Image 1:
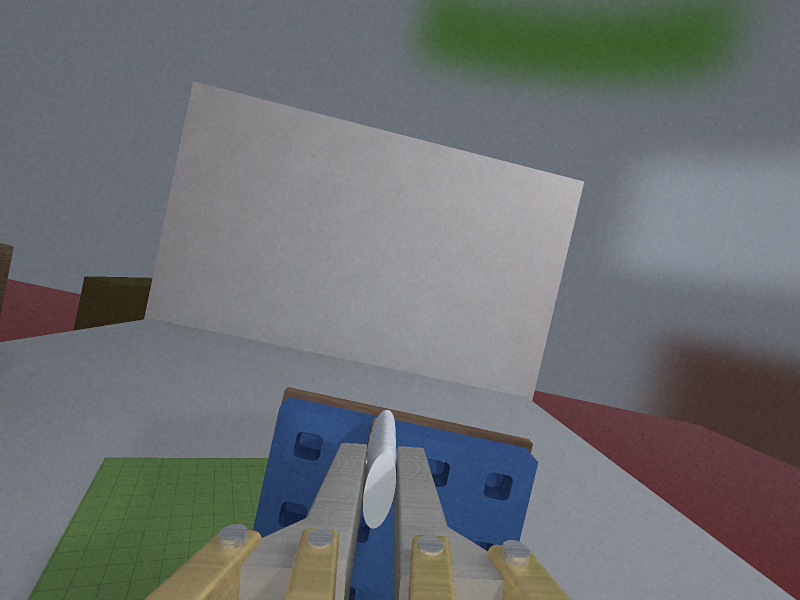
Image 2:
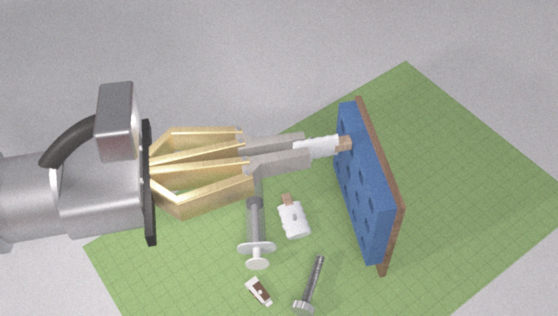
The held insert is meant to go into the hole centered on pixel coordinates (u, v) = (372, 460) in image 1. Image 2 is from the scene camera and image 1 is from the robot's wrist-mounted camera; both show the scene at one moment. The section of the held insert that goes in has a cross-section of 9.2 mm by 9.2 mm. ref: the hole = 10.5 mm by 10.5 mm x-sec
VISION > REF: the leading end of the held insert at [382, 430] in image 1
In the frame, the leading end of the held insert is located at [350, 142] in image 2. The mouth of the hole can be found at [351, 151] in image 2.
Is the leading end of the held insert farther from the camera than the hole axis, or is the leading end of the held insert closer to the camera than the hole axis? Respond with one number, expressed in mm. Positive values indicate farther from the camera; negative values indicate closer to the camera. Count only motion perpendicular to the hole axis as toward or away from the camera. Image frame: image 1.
-13.1
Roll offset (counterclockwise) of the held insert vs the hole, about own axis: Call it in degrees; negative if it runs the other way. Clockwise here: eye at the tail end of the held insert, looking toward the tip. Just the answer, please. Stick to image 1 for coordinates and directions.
2
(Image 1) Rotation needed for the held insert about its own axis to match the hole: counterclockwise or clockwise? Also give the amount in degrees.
clockwise, 2°
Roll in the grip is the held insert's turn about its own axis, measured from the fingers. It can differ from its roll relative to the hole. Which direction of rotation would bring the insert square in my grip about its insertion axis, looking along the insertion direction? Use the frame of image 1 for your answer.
Counterclockwise
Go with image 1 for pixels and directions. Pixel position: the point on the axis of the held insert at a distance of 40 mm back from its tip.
[379, 483]
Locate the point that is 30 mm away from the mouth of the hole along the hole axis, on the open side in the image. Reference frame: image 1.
[367, 502]
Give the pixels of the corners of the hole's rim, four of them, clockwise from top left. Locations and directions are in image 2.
[349, 141], [353, 152], [352, 160], [348, 150]
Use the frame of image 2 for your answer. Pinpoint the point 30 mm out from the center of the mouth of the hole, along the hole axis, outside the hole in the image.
[314, 157]
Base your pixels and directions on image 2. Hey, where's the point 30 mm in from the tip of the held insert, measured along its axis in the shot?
[312, 149]
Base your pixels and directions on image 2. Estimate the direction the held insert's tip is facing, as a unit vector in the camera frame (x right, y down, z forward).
[0.98, -0.18, 0.11]
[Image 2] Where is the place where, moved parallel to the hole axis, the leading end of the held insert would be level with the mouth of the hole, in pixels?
[353, 141]
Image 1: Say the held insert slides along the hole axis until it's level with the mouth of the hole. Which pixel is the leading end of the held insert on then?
[382, 428]
